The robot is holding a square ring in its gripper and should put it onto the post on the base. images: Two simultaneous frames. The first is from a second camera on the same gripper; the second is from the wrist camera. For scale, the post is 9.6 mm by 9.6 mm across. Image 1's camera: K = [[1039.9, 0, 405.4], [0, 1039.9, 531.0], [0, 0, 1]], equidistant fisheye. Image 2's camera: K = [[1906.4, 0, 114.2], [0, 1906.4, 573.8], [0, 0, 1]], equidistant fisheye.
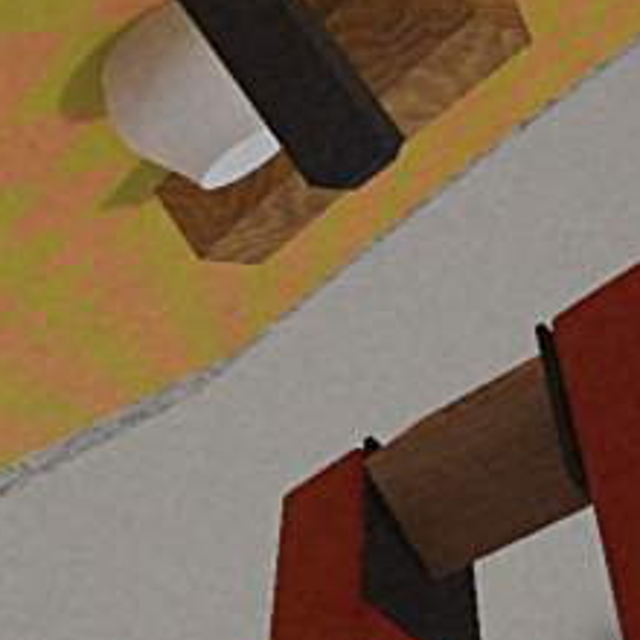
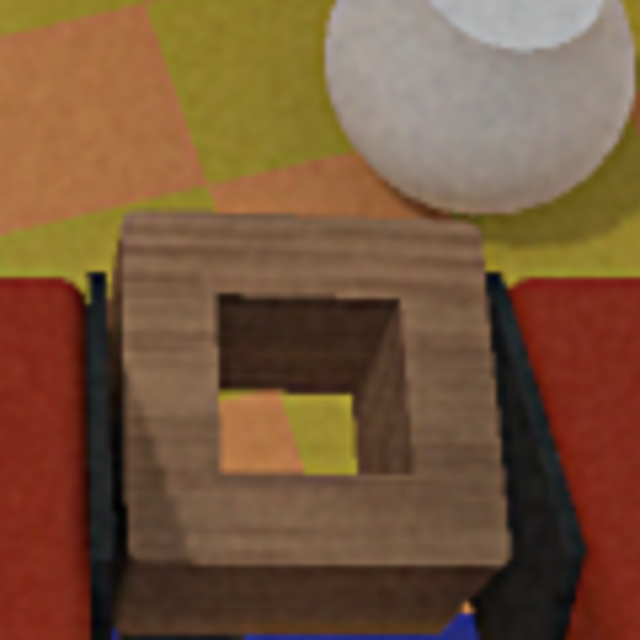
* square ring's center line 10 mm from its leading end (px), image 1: (515, 474)
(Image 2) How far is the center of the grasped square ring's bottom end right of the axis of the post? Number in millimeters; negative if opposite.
+4
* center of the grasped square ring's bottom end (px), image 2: (273, 471)
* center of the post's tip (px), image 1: (367, 175)
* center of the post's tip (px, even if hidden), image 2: (184, 592)
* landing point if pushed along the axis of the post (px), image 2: (242, 590)
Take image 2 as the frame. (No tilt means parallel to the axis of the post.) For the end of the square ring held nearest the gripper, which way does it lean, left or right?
right
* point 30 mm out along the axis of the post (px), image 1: (520, 401)
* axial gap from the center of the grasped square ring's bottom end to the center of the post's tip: 27 mm
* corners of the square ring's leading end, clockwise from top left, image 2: (102, 314), (425, 322), (448, 635), (107, 634)
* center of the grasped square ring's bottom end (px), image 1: (471, 396)
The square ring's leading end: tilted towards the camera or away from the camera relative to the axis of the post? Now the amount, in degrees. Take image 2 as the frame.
1° towards
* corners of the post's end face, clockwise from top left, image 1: (338, 190), (379, 159), (396, 160), (356, 190)
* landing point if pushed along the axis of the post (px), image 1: (337, 198)
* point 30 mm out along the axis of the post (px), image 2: (206, 454)
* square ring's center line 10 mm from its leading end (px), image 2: (299, 413)
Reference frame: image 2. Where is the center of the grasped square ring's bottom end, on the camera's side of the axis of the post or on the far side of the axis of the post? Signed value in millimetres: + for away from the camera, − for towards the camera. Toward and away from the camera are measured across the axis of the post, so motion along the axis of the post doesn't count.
+1
